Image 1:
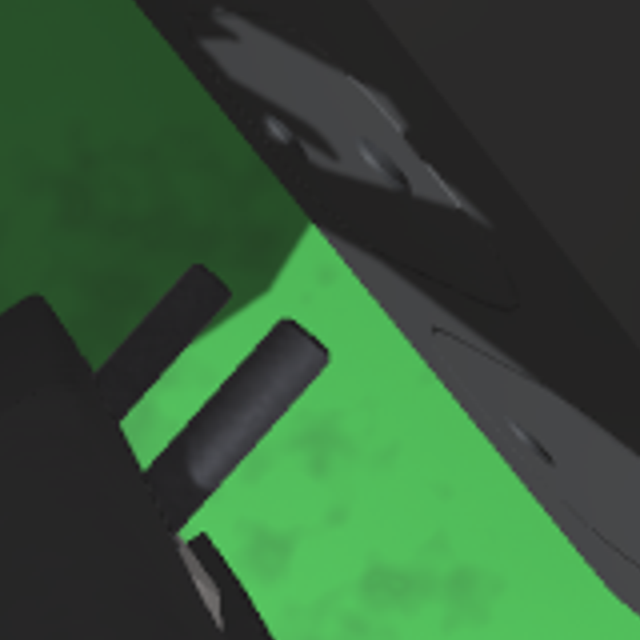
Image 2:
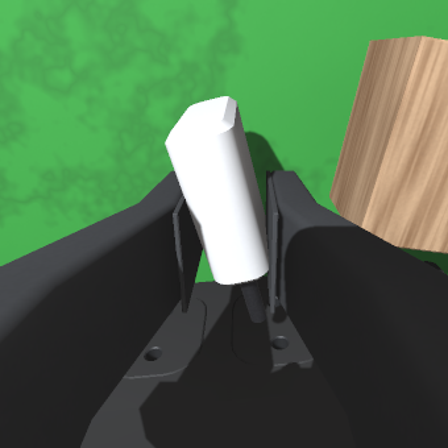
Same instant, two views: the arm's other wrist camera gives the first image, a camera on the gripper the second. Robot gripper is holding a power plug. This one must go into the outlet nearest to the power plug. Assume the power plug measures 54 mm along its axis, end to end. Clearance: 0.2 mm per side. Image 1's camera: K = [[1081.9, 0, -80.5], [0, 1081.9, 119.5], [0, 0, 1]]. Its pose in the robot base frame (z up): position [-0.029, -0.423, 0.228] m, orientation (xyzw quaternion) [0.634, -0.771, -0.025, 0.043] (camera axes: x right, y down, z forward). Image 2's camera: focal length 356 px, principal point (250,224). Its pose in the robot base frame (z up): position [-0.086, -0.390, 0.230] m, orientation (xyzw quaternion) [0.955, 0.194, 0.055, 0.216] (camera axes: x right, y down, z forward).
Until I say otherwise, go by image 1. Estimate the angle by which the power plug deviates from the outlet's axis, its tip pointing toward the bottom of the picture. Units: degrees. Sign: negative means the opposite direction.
-9
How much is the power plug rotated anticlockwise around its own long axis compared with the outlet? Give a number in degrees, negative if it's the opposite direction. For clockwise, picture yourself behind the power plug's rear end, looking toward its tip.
-1
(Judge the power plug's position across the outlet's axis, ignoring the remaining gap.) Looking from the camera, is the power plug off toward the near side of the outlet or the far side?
Near side
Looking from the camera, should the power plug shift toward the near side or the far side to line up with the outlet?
Far side
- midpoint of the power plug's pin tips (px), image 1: (257,302)
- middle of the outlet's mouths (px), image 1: (328,148)
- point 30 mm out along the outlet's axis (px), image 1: (44,382)
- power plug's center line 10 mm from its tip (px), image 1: (173,396)
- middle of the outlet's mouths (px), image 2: (276,320)
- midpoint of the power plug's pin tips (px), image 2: (258,295)
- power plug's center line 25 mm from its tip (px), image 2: (236,223)
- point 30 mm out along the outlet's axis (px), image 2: (269,237)
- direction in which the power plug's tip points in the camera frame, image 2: [0.24, 0.85, 0.47]
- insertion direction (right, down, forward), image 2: [0.10, 0.90, 0.43]
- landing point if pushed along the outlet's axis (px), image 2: (261,328)
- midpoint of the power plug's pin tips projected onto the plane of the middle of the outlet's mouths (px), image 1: (381,200)
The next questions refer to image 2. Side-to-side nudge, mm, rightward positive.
5 mm
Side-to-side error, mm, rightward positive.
-5 mm
